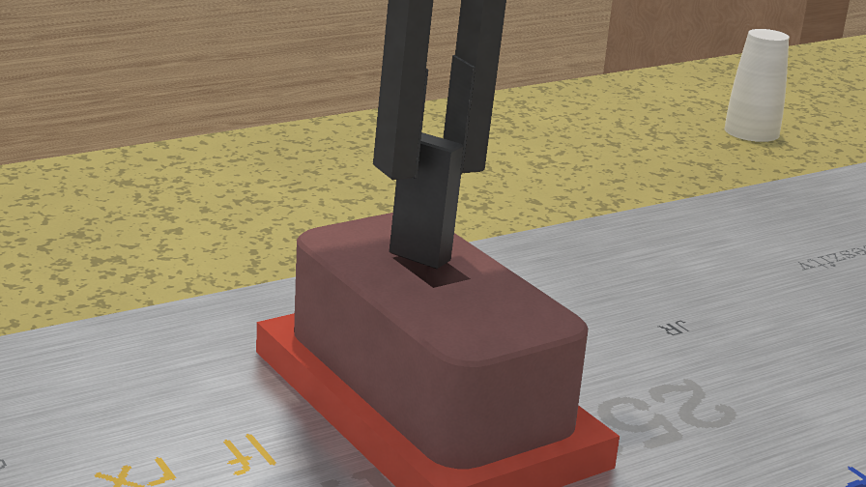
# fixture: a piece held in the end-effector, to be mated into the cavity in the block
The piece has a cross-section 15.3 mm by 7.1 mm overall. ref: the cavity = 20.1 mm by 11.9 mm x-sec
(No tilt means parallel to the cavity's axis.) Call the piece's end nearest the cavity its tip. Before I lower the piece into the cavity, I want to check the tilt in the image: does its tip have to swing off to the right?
Yes
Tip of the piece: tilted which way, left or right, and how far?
2° to the left
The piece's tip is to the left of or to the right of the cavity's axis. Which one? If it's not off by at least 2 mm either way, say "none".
left
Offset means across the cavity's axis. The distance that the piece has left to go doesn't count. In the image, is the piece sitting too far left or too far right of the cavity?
Left
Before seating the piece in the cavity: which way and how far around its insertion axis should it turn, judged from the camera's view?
clockwise 26°
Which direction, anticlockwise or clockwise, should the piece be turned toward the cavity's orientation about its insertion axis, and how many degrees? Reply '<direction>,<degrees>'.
clockwise,26
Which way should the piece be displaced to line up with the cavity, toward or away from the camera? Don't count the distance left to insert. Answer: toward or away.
toward
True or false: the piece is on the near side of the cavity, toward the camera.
False
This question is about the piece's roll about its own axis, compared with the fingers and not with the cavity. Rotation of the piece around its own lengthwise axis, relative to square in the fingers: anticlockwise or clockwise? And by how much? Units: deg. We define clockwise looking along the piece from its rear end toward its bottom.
anticlockwise, 31°
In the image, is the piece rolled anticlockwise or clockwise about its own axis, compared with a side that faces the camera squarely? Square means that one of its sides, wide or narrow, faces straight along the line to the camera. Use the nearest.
clockwise
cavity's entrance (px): (430, 268)
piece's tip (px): (419, 257)
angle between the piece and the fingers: 0°
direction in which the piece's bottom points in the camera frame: [-0.10, 0.91, 0.39]
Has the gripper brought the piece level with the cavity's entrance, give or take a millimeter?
yes
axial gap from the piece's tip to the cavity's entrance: 0.4 mm
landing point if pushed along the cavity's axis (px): (419, 259)
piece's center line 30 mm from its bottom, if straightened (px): (427, 153)
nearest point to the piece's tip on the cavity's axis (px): (431, 266)
